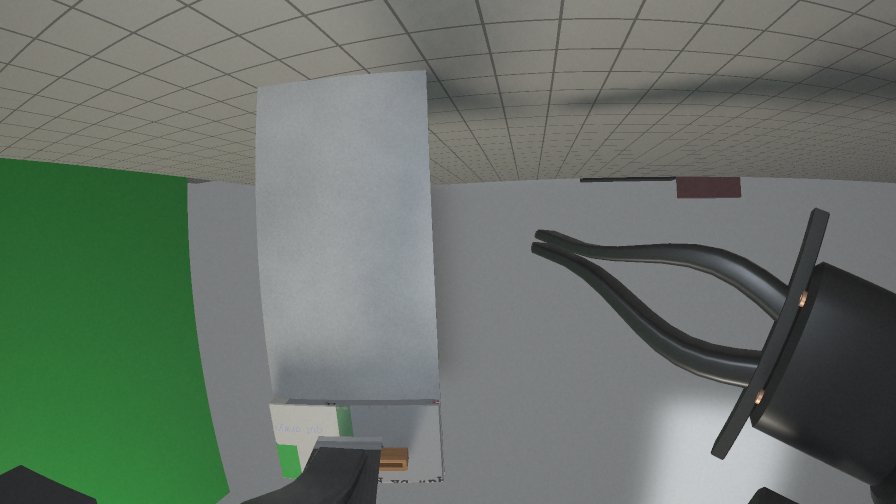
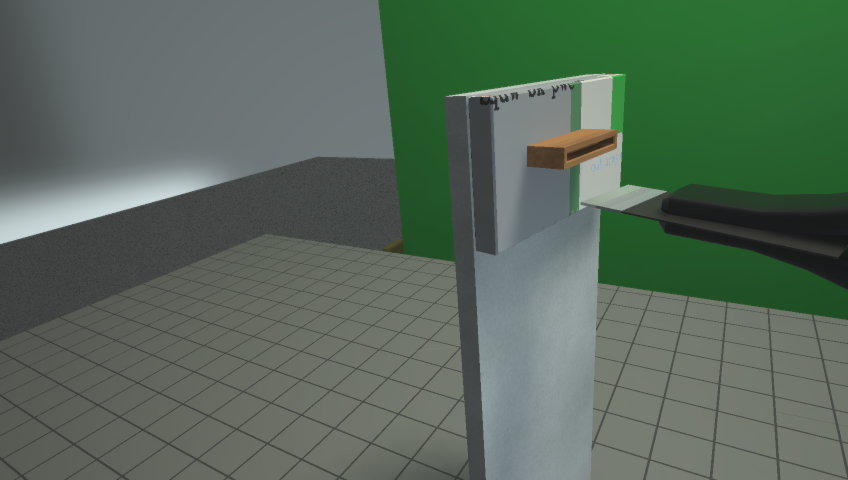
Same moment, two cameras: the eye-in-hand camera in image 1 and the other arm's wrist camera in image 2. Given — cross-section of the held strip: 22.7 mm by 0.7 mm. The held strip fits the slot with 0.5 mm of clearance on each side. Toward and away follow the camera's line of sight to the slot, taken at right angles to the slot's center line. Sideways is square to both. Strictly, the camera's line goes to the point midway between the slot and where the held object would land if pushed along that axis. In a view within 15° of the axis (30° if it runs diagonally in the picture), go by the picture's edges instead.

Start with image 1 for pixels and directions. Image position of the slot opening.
(369, 465)
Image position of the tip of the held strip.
(350, 437)
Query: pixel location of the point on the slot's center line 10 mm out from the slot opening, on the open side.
(365, 479)
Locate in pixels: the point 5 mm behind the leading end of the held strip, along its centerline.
(348, 443)
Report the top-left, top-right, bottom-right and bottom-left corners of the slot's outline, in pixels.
(337, 462), (402, 463), (402, 467), (338, 466)
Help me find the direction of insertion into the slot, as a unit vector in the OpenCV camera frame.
[-0.02, -0.05, 1.00]
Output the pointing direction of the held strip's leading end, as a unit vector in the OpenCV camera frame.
[-0.10, 0.00, 0.99]
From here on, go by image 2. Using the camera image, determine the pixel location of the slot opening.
(592, 148)
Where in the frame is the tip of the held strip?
(605, 194)
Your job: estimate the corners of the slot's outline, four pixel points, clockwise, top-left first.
(567, 153), (614, 136), (614, 143), (567, 161)
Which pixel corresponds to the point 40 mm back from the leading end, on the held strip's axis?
(800, 231)
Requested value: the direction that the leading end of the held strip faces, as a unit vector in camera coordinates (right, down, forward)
[-0.67, -0.24, 0.71]
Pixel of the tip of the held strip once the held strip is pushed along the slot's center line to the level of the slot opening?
(601, 193)
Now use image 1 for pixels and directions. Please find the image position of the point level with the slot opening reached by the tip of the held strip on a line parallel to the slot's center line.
(350, 436)
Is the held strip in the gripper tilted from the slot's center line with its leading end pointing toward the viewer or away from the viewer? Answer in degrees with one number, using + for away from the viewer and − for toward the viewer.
+5
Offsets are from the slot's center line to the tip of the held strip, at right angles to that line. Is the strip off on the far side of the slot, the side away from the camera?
No
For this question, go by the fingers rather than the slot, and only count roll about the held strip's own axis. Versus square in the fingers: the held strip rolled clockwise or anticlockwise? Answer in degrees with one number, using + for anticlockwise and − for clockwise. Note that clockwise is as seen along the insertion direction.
0
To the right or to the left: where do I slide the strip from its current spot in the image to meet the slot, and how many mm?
To the right, 10 mm
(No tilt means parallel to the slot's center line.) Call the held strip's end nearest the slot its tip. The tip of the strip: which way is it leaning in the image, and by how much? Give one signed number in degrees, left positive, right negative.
3°
